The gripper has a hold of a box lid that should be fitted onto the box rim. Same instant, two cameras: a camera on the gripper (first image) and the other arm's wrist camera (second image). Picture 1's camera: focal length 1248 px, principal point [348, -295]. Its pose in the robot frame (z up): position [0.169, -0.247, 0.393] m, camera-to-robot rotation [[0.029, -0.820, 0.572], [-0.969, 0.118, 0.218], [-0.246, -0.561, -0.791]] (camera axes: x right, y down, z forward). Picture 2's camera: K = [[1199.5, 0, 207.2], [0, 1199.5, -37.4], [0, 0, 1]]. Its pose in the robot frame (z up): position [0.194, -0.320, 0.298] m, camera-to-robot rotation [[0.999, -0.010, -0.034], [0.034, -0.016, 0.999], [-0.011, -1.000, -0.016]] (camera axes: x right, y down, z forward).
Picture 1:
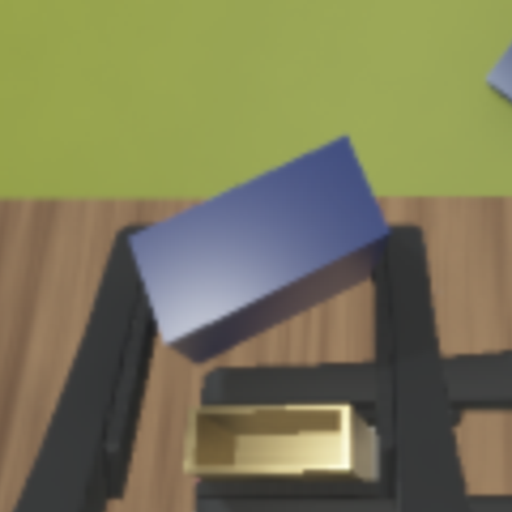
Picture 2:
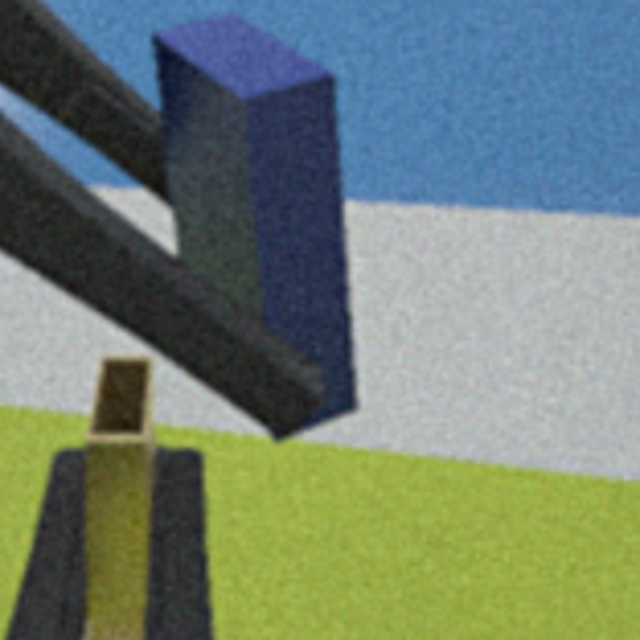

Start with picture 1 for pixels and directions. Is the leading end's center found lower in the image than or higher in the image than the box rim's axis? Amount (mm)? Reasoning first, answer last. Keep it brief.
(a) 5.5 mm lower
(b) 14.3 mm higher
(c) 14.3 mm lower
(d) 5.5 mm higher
Leading end at [271, 279], box rim at [267, 438]
Gap along the axis ≈ 2.5 mm
Pushed straight on, it lands at [274, 284]
Its miss has a component of 153.4 px up in the image
Scale that way ≈ 10.72 px/mm
Offset = 153.4 / 10.72 = 14.3 mm
Answer: b

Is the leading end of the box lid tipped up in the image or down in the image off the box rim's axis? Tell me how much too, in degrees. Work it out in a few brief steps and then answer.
Leading end at [271, 279]
30 mm back along its center line: [261, 241]
If it were straight, that would be at [213, 205]
The difference has a component of 35.4 px down in the image
At about 12.26 px/mm, that's 35.4 / 12.26 = 2.9 mm
Its back end leans asin(2.9 / 30) = 6° that way, so its leading end points up in the image
Answer: 6° up

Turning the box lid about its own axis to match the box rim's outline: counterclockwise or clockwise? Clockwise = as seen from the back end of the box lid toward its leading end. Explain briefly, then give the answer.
Across its leading end, its midline runs from [183, 323] to [355, 237]
Matched to the box rim, that would run from [177, 280] to [364, 279]
So it's rolled about 24° counterclockwise
Answer: clockwise

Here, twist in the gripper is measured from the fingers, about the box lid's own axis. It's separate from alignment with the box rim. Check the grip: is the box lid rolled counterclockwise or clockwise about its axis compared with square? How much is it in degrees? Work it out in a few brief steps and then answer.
Across its leading end, its midline runs from [183, 323] to [355, 237]
Square in the fingers, that would run from [177, 279] to [364, 279]
So it's rolled about 24° counterclockwise
Answer: 24° counterclockwise
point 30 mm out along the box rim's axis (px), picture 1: [205, 397]
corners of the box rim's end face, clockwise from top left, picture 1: [187, 408], [350, 405], [350, 469], [183, 471]
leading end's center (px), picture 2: [267, 372]
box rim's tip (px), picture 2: [122, 395]
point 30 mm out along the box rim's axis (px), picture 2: [118, 99]
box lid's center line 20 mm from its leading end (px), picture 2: [250, 188]
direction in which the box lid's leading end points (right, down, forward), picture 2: [0.10, 0.95, 0.29]
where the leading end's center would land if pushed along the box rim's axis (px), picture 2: [267, 396]
